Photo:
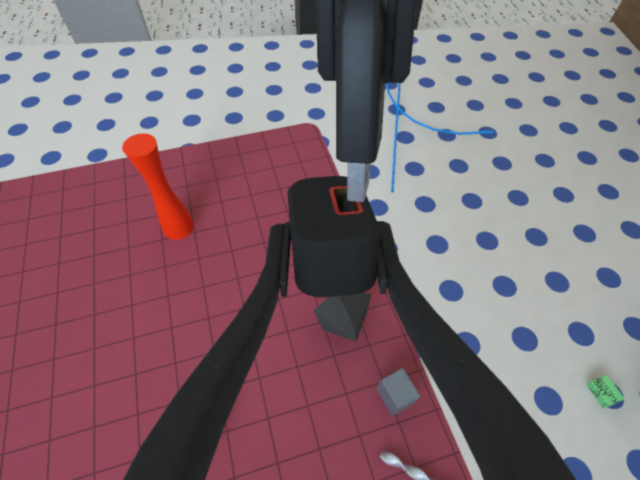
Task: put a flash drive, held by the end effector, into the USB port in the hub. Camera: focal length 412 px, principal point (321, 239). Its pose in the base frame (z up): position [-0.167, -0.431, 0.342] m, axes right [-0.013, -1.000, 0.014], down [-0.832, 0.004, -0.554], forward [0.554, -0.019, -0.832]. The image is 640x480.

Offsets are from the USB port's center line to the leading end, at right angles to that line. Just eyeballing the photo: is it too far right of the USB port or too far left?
It's too far right.
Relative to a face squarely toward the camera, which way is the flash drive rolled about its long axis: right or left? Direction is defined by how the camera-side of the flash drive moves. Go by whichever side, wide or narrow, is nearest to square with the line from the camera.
left
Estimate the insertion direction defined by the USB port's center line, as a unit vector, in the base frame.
[-0.36, -0.03, -0.93]
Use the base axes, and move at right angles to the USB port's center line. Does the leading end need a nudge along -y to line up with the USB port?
no
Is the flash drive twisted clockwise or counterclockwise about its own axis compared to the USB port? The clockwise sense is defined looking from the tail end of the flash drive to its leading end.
clockwise
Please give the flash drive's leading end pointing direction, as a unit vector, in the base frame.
[-0.36, -0.03, -0.93]
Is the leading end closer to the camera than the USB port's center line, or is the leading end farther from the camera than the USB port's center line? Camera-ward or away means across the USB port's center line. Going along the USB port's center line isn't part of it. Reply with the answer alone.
farther
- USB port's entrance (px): (345, 199)
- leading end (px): (358, 190)
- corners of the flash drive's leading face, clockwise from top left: (353, 180), (369, 181), (364, 202), (346, 201)
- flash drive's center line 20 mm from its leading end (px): (361, 117)
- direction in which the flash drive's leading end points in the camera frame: [0.02, 0.82, 0.58]
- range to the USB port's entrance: 10.8 cm
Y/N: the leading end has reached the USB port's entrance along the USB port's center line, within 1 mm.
yes
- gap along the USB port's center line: 0.2 mm
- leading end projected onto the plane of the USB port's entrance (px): (358, 191)
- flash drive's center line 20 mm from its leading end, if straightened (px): (361, 117)
